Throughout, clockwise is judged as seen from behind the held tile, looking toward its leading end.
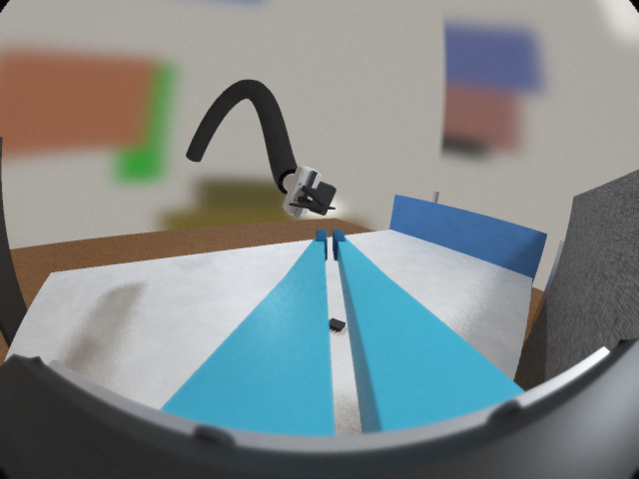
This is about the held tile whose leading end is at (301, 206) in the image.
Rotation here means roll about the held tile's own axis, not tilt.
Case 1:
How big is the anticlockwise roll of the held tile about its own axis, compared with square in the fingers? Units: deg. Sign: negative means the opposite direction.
-16

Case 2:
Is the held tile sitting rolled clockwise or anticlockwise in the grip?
clockwise
